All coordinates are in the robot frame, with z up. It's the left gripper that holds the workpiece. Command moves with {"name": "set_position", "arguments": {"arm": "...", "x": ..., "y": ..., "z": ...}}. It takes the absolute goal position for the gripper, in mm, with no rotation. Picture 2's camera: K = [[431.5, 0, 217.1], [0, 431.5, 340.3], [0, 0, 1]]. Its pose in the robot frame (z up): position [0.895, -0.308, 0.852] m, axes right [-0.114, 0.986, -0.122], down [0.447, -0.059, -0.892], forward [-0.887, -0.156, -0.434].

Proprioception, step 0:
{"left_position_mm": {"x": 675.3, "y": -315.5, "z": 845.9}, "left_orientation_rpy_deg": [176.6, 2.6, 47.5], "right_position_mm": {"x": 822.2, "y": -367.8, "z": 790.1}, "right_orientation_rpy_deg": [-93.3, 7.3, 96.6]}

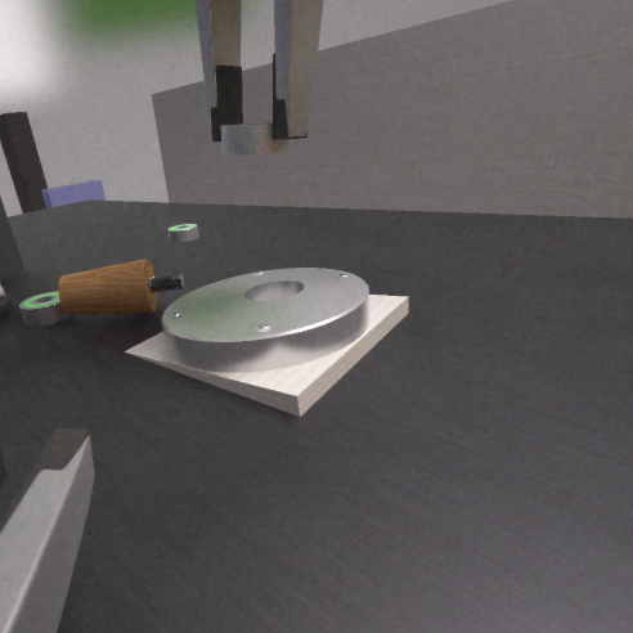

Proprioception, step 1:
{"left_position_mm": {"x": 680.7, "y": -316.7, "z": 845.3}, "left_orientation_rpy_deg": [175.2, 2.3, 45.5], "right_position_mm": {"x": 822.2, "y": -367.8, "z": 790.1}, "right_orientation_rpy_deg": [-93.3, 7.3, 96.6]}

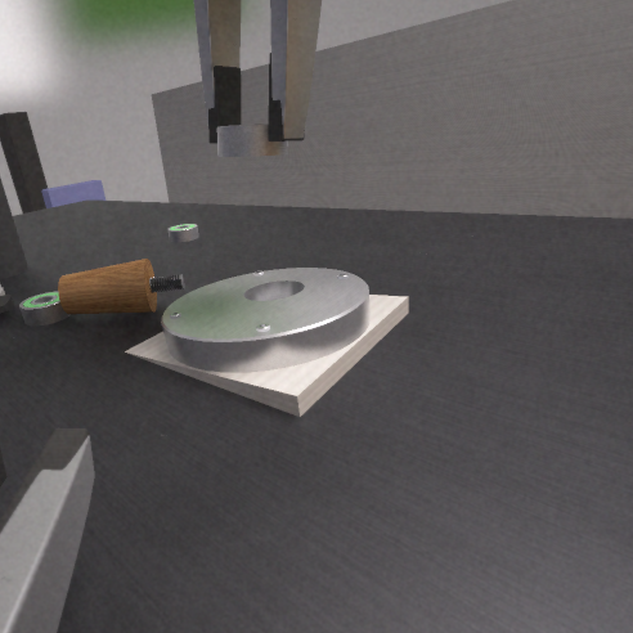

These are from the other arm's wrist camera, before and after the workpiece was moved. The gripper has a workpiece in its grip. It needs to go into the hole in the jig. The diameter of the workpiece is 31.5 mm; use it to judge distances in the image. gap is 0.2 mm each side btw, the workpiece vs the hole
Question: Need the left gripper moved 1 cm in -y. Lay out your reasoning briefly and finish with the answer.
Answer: Now at {"x": 680.7, "y": -316.7, "z": 845.3}
Move by {"x": 0.0, "y": -10.0, "z": 0.0}
x: 680.7 + 0.0 = 680.7
y: -316.7 - 10.0 = -326.7
z: 845.3 + 0.0 = 845.3
So: {"name": "set_position", "arguments": {"arm": "left", "x": 680.7, "y": -326.7, "z": 845.3}}

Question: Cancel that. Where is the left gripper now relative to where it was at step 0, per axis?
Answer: {"x": 5.4, "y": -1.2, "z": -0.6}
